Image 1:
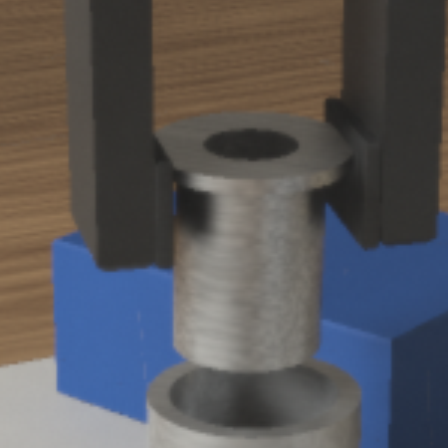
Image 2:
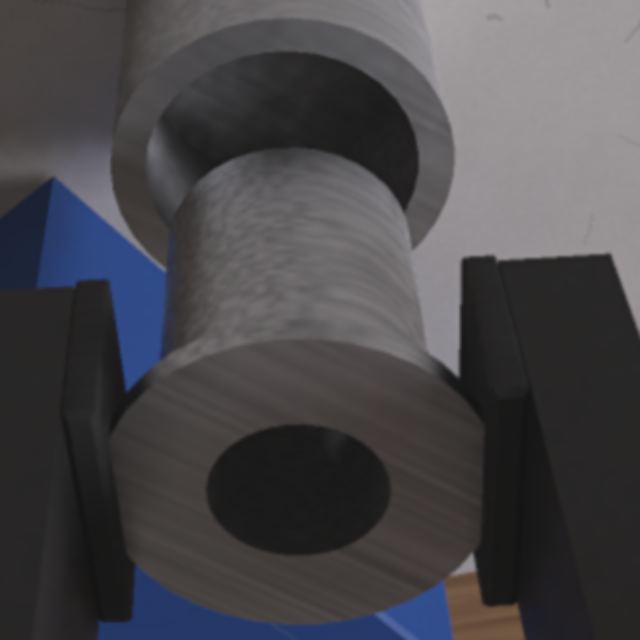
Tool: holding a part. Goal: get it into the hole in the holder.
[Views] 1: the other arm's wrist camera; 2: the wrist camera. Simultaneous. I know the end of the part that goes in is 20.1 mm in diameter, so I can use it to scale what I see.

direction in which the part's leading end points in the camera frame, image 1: [0.01, 0.87, 0.49]
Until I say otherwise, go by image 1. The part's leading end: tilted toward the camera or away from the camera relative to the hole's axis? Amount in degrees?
away, 1°
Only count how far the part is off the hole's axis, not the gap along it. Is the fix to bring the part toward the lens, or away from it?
Toward the lens, 3.9 mm.
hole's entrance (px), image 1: (253, 393)
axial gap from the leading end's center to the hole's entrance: 5.9 mm
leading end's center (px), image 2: (288, 249)
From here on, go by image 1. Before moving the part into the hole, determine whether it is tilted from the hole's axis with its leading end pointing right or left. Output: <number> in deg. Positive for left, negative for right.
1
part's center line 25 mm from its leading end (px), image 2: (296, 461)
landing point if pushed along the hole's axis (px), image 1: (246, 381)
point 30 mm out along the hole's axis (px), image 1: (254, 181)
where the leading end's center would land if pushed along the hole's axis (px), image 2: (285, 208)
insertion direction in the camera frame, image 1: [0.03, 0.88, 0.48]
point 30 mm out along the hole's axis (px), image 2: (298, 414)
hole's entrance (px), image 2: (281, 170)
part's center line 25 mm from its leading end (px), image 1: (250, 166)
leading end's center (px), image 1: (246, 342)
